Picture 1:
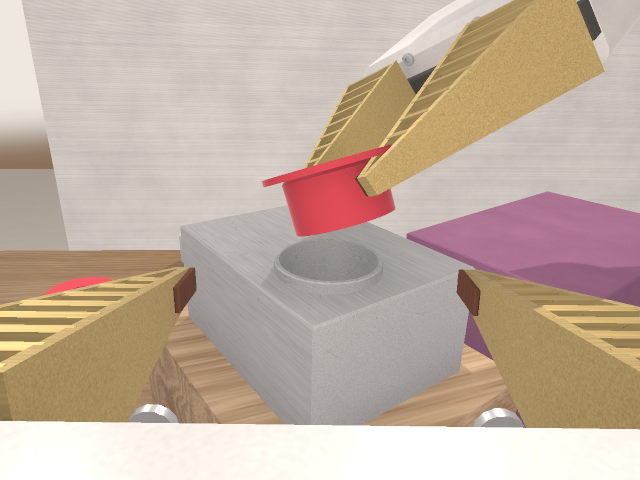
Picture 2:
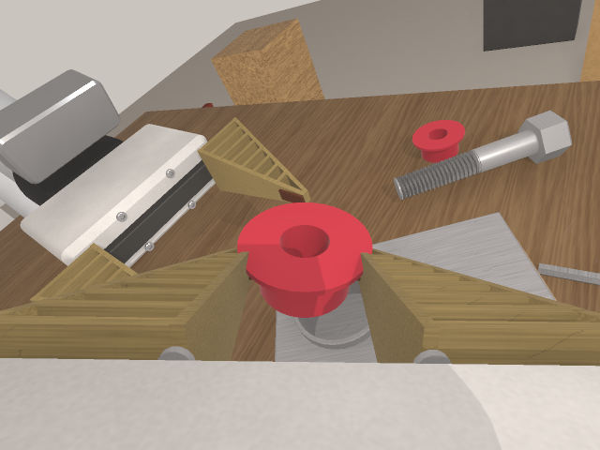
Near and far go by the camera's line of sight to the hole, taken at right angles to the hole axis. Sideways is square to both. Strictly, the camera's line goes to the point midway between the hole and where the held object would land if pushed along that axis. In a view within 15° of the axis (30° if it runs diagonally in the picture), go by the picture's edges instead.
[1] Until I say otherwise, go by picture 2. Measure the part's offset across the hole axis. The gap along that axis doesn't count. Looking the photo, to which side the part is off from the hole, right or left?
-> Left
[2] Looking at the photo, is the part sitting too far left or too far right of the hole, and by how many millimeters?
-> Too far left, 7 mm
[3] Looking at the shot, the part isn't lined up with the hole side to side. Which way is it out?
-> Left
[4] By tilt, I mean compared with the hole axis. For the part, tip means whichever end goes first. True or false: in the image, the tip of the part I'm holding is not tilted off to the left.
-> False
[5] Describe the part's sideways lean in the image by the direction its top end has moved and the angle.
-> Right, 21°
